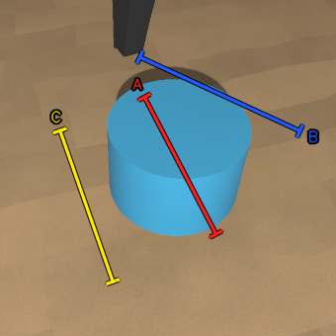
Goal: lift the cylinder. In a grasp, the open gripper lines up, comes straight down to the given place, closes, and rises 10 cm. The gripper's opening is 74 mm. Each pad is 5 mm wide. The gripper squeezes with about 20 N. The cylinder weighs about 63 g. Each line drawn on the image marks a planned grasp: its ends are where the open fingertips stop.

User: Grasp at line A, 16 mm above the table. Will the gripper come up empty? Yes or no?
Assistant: No
